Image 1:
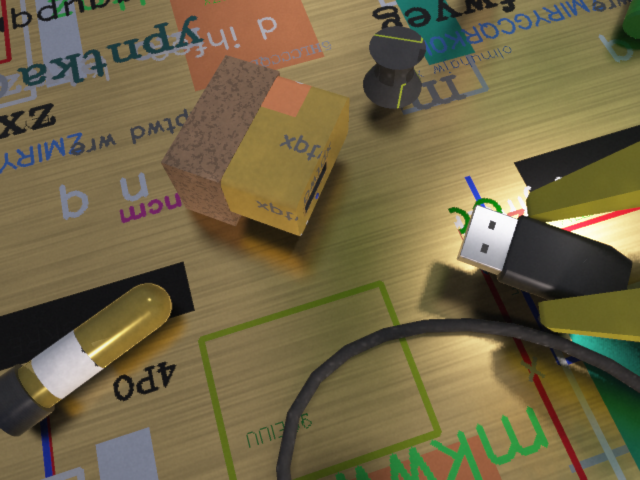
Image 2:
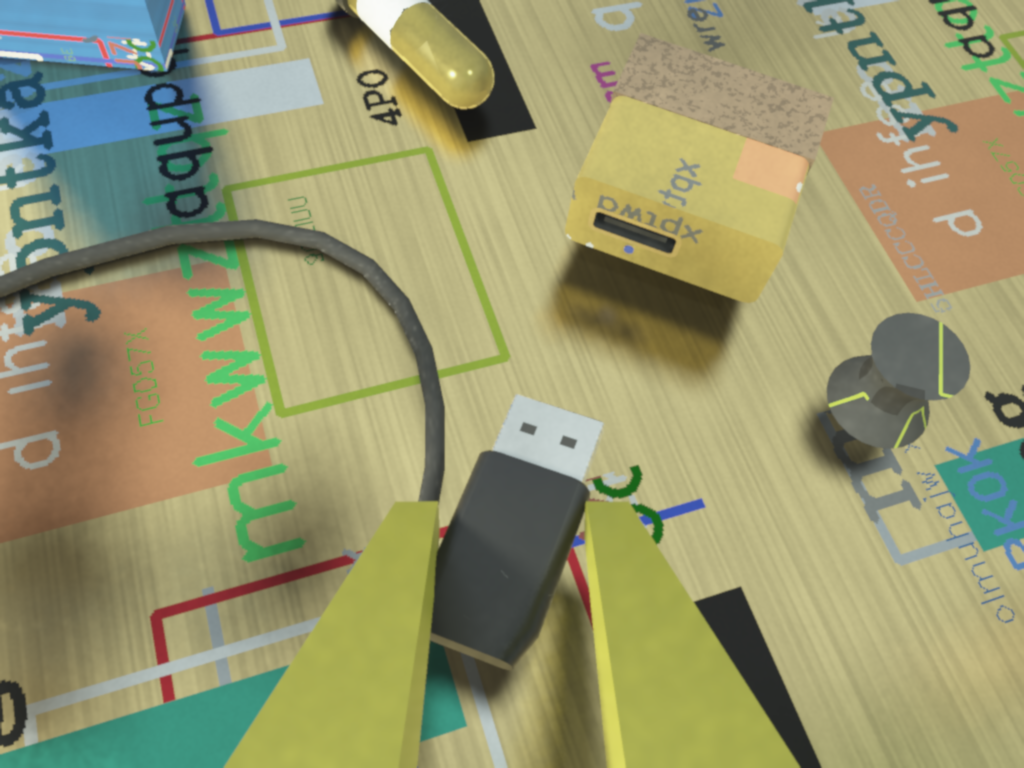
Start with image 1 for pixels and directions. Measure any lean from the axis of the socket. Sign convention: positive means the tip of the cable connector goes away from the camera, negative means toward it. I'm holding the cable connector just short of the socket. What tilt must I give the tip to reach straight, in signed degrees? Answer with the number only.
3
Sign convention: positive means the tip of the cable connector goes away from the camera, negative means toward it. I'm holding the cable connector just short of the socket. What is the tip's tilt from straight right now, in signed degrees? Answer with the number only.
-3
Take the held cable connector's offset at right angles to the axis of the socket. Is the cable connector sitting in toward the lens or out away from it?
in
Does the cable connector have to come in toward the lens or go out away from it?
out
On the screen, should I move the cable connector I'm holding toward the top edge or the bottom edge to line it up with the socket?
bottom
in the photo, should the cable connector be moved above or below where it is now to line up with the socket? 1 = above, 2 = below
2
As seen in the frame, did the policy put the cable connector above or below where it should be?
Above
